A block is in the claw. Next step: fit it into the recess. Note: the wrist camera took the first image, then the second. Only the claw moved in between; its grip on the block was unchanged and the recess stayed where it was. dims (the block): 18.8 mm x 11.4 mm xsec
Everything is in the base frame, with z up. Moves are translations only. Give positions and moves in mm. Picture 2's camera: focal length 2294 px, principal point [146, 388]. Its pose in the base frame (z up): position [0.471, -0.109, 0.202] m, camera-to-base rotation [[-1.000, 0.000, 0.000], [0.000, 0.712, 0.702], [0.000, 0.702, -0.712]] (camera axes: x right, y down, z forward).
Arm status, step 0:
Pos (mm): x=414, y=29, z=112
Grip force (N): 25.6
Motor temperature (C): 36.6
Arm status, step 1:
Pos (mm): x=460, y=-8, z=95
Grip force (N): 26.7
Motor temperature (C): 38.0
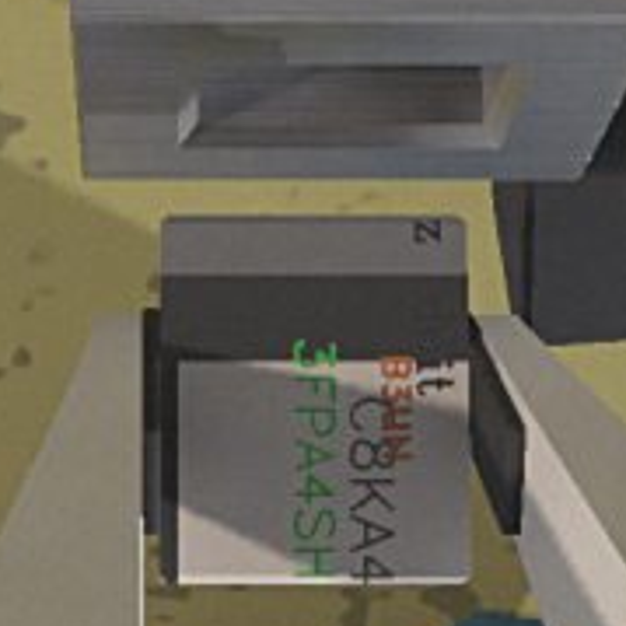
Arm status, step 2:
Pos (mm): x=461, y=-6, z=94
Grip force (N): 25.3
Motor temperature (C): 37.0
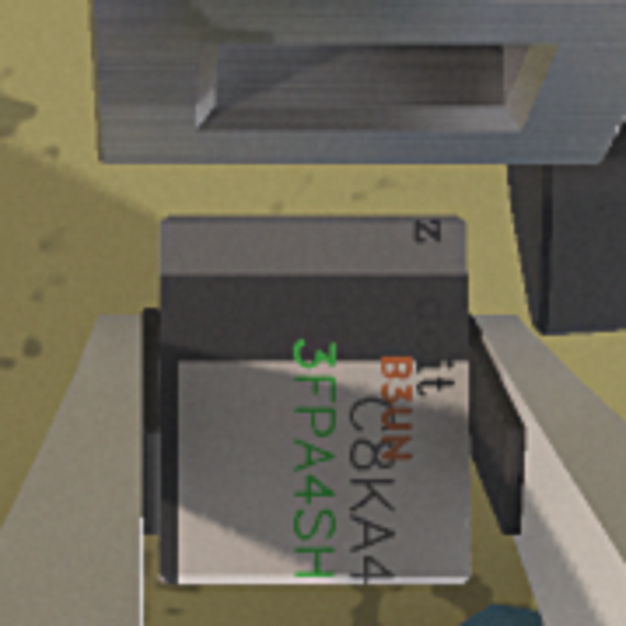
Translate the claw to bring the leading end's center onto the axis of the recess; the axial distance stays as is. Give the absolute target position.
x=457, y=-7, z=94
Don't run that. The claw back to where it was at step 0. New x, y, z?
x=414, y=29, z=112
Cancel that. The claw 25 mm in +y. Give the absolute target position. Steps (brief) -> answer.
Now at x=461, y=-6, z=94
Move by x=0, y=25, z=0
x: 461 + 0 = 461
y: -6 + 25 = 19
z: 94 + 0 = 94
So: x=461, y=19, z=94
